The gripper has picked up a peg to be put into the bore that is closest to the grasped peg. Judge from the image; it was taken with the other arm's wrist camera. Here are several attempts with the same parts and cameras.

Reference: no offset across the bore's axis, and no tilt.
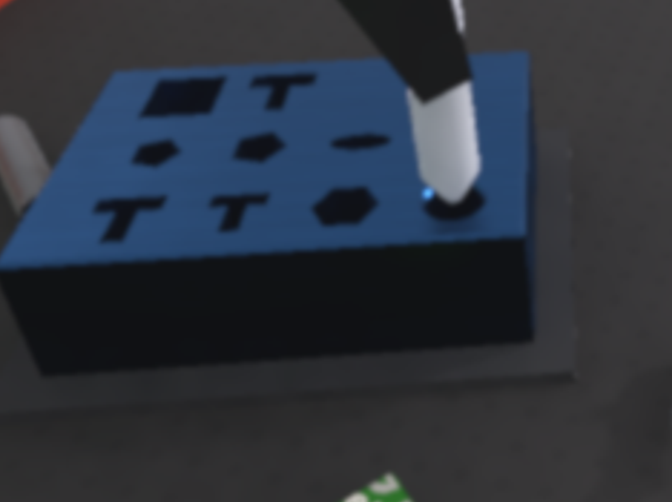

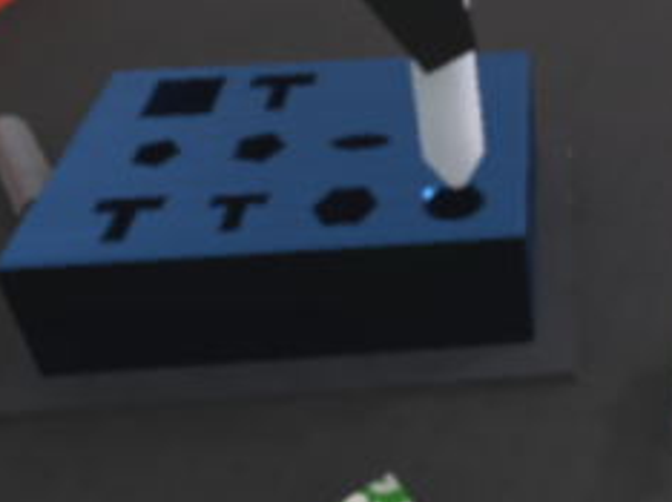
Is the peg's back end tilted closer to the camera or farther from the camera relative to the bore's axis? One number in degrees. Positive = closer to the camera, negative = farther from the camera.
-7.8
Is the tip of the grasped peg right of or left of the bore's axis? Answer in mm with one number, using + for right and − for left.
+1.4
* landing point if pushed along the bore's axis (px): (461, 213)

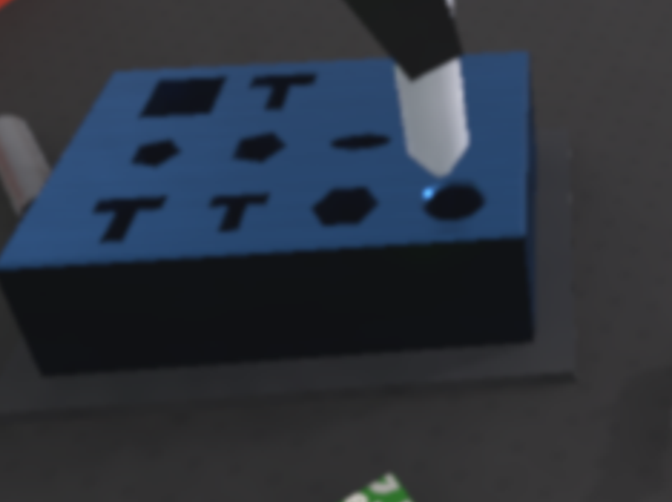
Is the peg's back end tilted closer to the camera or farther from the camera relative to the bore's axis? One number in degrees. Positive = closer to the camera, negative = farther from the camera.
+3.8
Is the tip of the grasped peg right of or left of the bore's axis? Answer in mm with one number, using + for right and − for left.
-2.3
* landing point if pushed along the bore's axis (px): (445, 201)

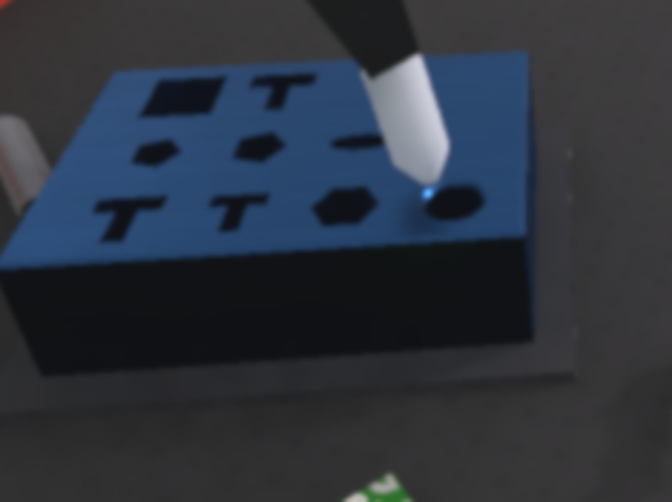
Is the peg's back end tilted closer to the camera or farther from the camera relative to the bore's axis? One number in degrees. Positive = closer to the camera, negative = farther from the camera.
-4.2
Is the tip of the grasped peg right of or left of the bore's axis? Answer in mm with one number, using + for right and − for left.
-5.5
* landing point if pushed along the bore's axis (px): (430, 186)

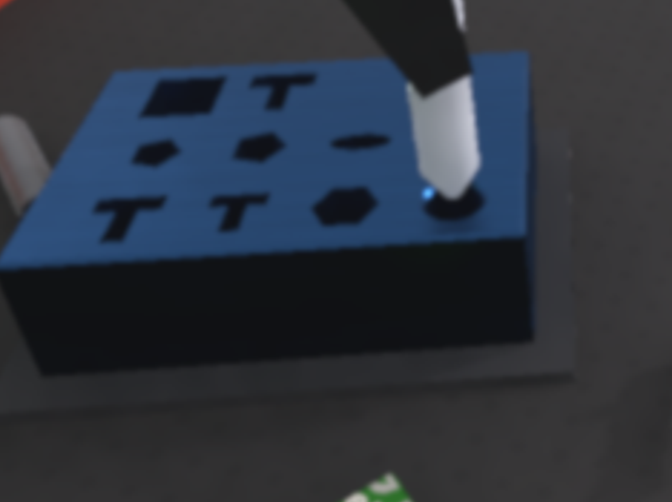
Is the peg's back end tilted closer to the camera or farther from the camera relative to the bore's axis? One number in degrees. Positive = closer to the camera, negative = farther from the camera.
-0.5
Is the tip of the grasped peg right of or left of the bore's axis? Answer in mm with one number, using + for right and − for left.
0.0
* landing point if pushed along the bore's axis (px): (453, 199)

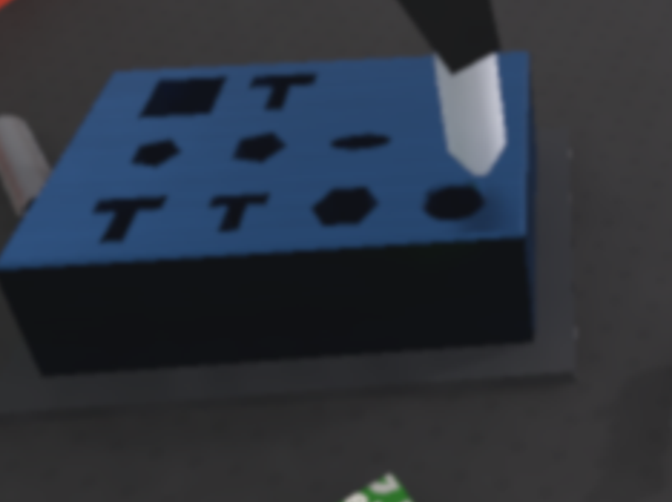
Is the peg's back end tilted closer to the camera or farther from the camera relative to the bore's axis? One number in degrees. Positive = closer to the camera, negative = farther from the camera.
-0.8
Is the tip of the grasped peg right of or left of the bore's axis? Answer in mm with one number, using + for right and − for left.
+7.8
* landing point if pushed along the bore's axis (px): (481, 181)
